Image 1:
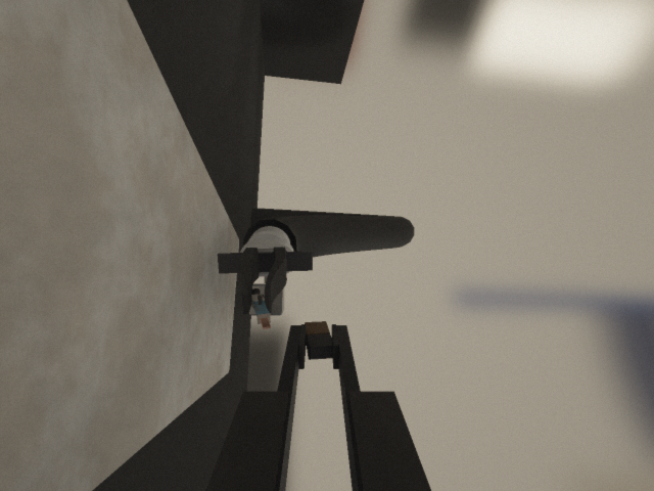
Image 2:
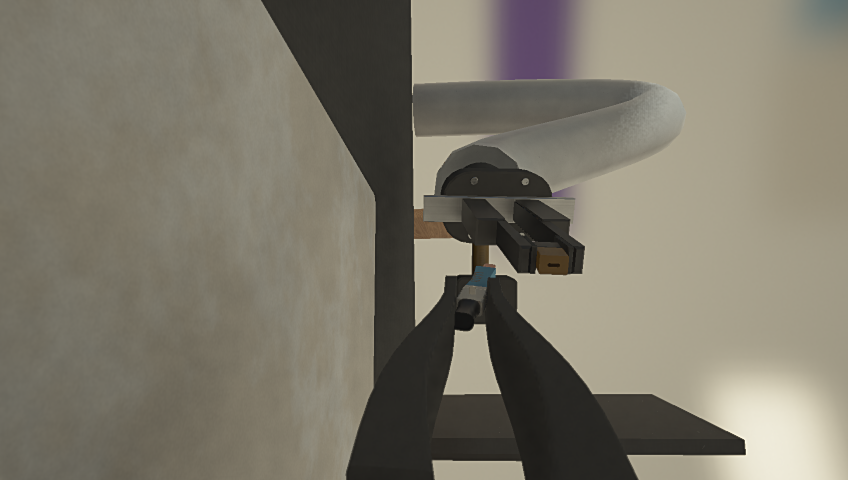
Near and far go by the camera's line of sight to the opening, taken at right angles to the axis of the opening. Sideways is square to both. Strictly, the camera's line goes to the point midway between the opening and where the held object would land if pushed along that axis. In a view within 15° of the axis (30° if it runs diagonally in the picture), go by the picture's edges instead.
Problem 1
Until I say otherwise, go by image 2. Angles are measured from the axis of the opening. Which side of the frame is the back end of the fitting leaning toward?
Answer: Left

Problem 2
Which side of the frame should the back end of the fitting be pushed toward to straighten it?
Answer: Right

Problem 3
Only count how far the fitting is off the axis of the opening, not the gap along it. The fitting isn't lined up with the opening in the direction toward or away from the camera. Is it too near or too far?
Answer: Too near

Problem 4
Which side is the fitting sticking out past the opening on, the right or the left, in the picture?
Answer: left
